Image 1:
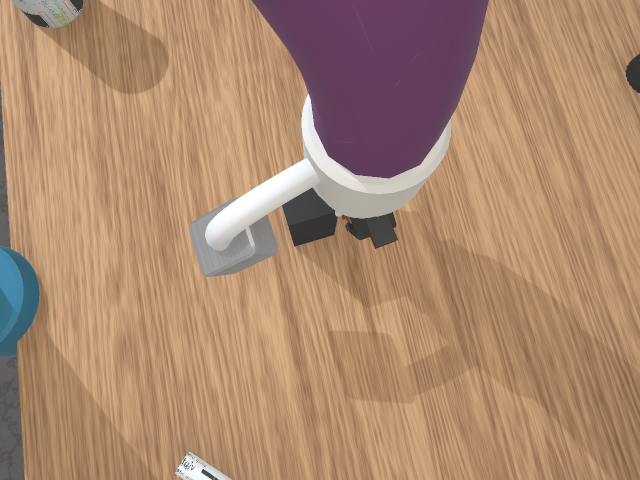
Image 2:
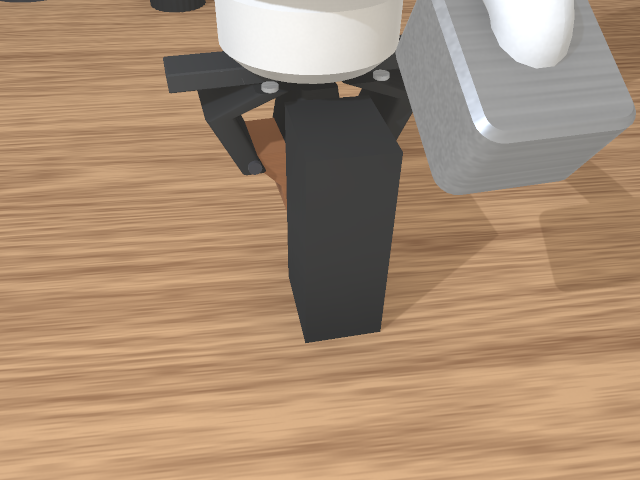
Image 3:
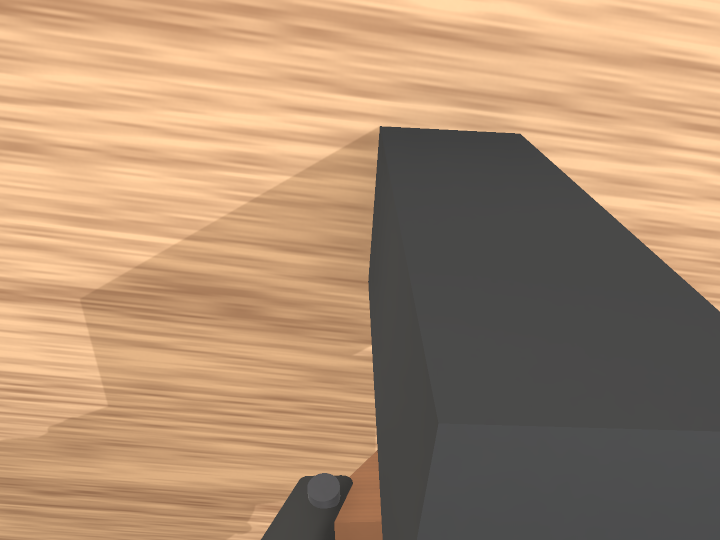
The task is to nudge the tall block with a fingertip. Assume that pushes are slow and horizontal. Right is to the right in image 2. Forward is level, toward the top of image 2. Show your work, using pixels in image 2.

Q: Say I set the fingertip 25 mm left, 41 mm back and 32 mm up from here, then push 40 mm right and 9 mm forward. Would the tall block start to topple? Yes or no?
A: Center of mass: (335, 224)
Path: (221, 183) to (358, 169)
The push is 57 mm up, and the edge of the base is 13 mm past the center of mass.
Tipping takes table friction over about 0.2, and most tables have more.
Answer: Yes
